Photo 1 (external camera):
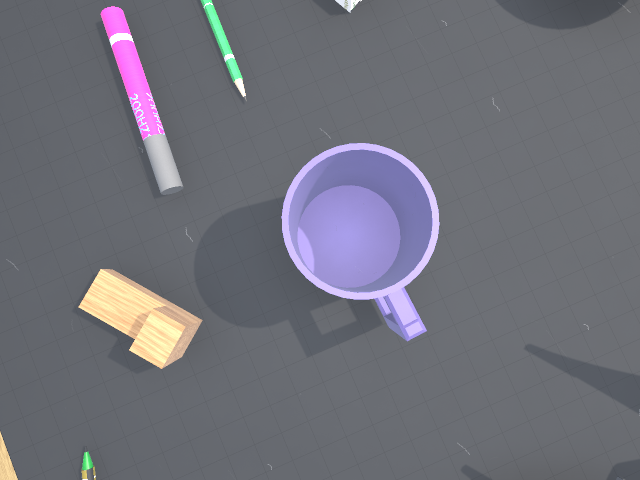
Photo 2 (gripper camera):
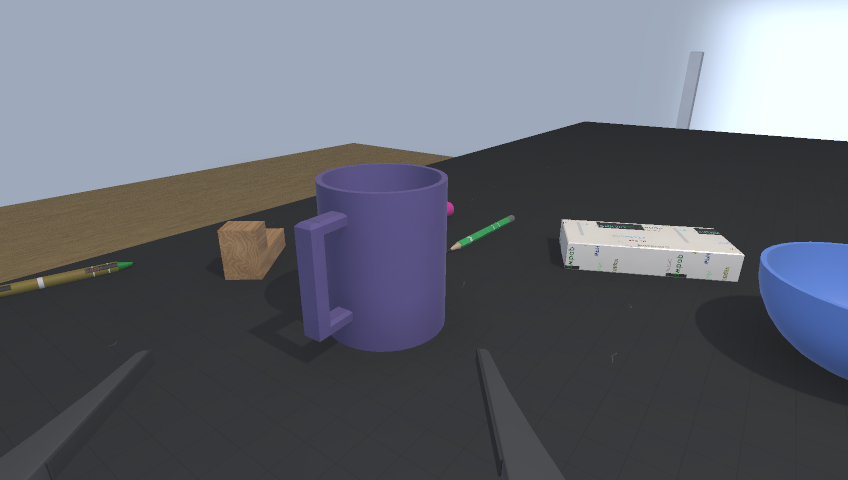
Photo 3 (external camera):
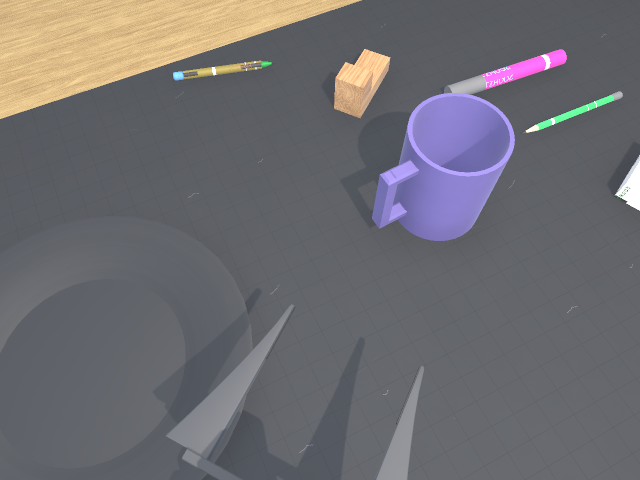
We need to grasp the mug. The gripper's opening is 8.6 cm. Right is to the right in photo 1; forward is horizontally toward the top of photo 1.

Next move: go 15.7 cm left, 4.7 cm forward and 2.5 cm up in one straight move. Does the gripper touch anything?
No.
